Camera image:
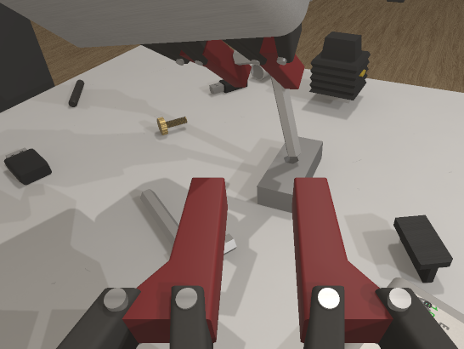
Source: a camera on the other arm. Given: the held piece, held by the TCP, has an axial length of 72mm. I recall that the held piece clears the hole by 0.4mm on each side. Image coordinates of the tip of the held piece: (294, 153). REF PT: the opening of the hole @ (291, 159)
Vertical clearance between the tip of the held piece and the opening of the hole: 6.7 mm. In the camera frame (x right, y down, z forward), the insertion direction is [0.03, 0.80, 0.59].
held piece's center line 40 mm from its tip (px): (282, 97)
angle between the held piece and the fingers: 41 degrees
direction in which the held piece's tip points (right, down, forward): [0.22, 0.83, 0.52]
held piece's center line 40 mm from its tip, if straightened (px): (295, 98)
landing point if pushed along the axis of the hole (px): (294, 162)
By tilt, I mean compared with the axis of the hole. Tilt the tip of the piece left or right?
Left
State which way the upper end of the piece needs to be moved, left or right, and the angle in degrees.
Right, 11 degrees
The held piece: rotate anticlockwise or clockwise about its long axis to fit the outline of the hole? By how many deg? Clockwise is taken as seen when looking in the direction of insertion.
Hard to tell from this view: probably between 4 degrees clockwise and 24 degrees anticlockwise. A closer look or another angle would help.
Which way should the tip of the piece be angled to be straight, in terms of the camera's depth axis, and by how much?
Away from the camera, 3°
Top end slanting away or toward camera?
away
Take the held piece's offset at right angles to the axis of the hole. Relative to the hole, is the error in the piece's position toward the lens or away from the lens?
Toward the lens
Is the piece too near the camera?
Yes
